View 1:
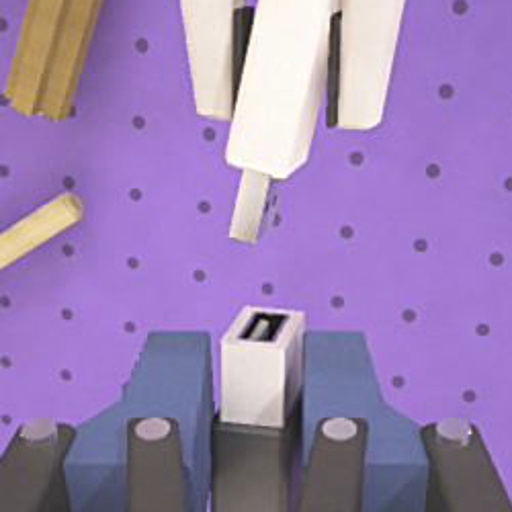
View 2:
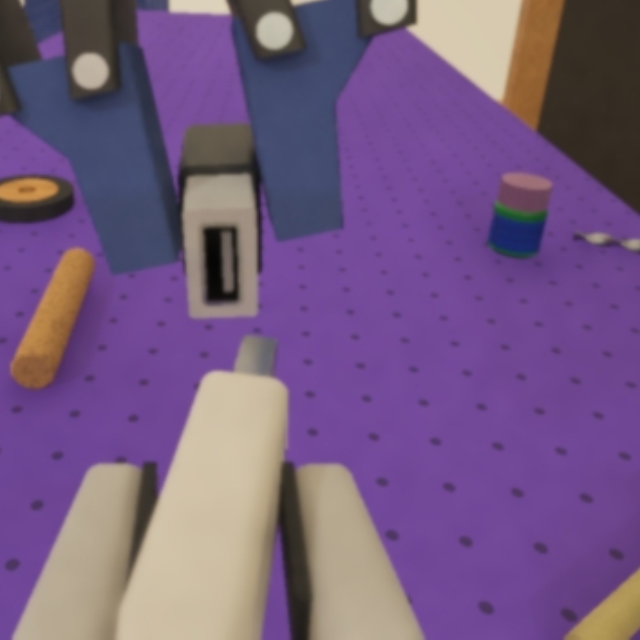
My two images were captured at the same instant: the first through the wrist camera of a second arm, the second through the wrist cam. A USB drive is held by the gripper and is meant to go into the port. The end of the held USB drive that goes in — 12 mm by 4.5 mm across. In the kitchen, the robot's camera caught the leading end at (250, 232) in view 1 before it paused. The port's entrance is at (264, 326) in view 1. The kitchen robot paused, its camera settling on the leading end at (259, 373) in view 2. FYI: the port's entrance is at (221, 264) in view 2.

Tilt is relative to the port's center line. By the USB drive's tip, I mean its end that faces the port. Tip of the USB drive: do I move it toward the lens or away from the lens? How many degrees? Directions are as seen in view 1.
Toward the lens, 2°

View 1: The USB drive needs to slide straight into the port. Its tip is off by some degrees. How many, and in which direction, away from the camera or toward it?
2 degrees, away from the camera.

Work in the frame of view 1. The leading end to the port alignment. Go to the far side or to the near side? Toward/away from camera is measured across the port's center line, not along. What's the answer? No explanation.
Near side

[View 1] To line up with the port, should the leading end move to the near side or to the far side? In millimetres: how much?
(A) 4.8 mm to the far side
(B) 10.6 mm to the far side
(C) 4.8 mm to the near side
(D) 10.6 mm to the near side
D

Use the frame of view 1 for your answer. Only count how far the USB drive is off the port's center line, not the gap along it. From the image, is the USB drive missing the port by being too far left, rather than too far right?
Yes

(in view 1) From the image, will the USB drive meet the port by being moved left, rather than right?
No

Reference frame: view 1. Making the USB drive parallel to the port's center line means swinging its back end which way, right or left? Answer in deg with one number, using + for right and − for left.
-12

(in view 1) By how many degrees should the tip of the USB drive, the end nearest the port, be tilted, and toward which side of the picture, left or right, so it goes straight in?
12° to the right
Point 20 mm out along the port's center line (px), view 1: (267, 202)
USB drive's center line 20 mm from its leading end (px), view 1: (278, 112)
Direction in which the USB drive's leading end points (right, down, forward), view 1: [-0.24, 0.89, 0.39]
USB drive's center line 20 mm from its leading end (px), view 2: (231, 487)
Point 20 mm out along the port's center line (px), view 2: (222, 345)
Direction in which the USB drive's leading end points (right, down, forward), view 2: [0.20, -0.41, 0.89]
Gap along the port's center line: 12.4 mm
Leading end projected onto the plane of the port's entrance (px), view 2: (255, 321)
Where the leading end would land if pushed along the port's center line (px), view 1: (248, 304)

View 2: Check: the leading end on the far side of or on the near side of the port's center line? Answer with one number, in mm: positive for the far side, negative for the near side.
9.9

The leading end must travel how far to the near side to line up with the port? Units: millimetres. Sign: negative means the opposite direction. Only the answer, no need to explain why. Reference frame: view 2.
9.9

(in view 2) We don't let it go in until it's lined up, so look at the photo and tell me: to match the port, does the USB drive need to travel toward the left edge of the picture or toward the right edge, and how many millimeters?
Toward the left edge, 4.5 mm

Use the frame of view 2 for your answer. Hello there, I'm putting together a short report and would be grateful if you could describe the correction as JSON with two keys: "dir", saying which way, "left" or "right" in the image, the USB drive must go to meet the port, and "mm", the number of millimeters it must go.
{"dir": "left", "mm": 4.5}
